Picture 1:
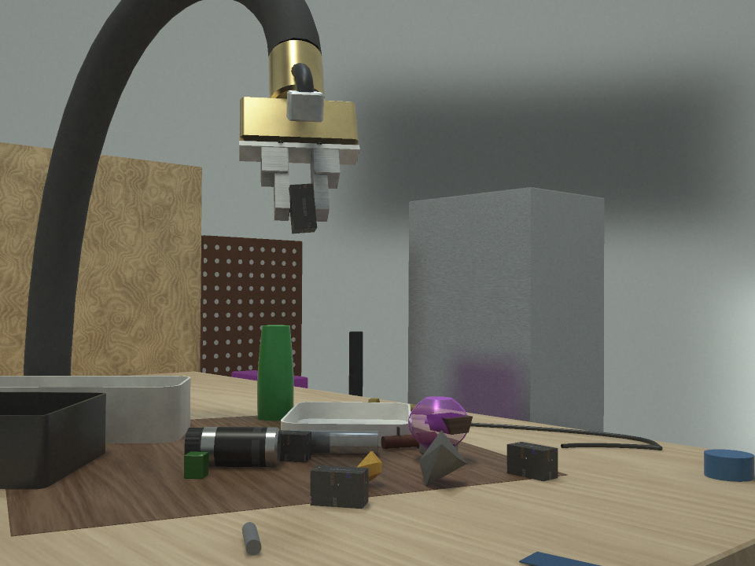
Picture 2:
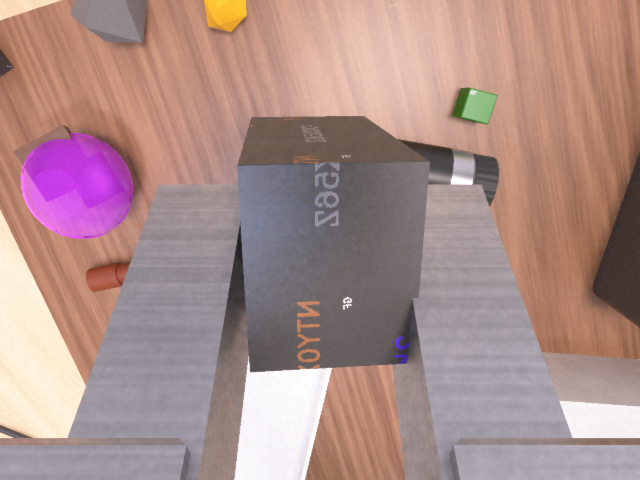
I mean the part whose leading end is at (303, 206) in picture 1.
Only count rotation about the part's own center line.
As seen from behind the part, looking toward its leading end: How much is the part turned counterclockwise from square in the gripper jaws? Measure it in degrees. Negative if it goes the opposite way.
-5

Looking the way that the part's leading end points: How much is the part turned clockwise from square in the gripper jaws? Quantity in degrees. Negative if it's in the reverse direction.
5

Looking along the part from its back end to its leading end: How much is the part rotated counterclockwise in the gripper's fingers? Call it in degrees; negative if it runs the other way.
-5

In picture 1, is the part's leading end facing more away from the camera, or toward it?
toward

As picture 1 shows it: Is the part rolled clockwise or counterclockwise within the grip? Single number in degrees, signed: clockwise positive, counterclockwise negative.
-5
